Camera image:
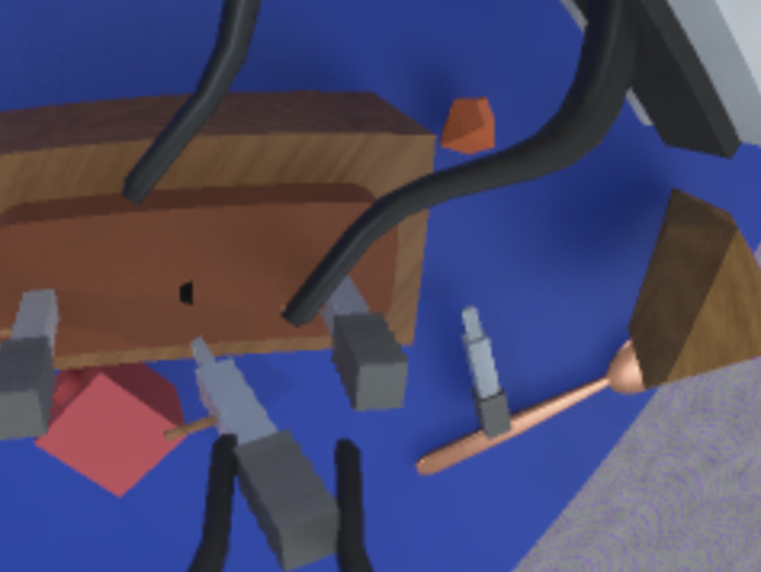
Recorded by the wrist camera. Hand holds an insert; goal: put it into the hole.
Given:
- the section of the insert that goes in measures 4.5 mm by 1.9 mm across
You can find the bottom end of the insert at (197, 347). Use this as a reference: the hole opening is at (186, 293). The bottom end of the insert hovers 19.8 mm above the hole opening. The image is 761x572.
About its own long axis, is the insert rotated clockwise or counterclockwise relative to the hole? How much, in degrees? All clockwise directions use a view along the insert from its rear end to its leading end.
Hard to tell from this view: somewhere between 12.0 degrees clockwise and 24.0 degrees counterclockwise. I'd look again from closer, or from another side.
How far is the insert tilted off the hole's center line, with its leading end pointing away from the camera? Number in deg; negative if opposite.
-4.1
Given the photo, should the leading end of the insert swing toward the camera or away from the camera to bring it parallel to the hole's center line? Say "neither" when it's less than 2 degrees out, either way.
away
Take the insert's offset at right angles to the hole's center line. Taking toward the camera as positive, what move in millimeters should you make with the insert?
1.2 mm
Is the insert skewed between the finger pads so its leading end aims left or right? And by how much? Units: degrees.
left, 23.7 degrees
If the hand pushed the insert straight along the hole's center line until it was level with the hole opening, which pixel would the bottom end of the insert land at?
(190, 298)
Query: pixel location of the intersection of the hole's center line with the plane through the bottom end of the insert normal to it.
(192, 342)
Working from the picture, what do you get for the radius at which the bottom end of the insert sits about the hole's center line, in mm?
1.4 mm
